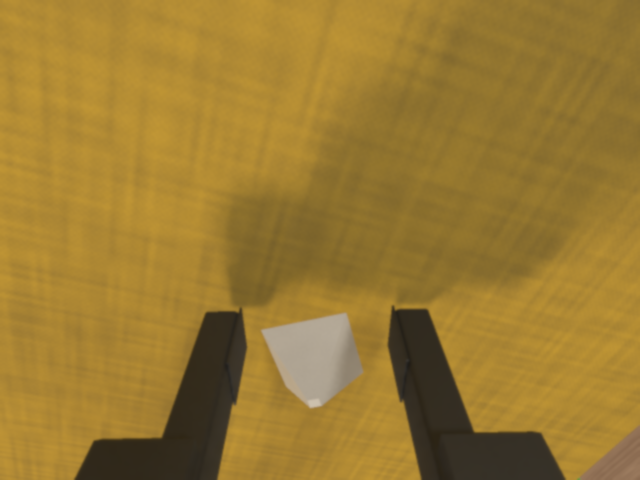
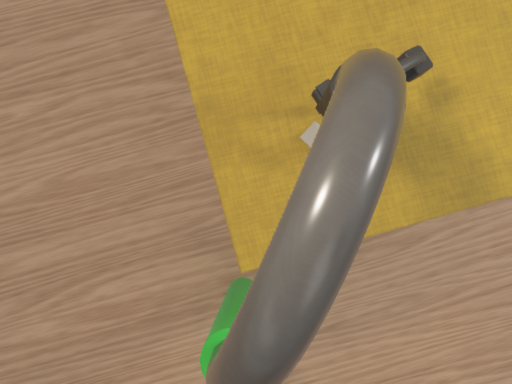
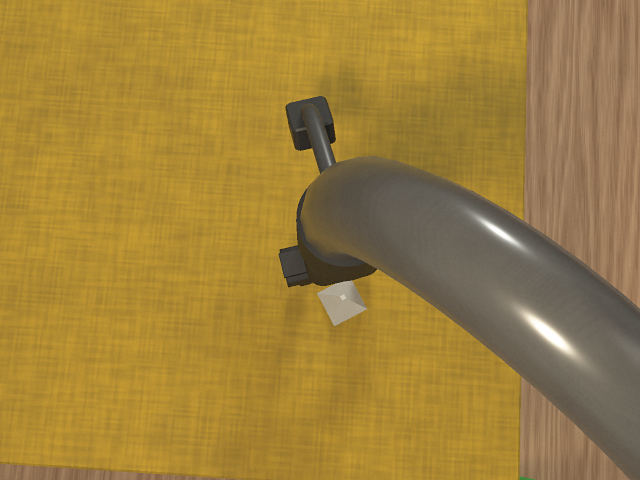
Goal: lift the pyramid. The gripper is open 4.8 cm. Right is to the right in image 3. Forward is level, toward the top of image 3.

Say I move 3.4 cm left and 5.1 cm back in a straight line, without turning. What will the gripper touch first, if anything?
The pyramid
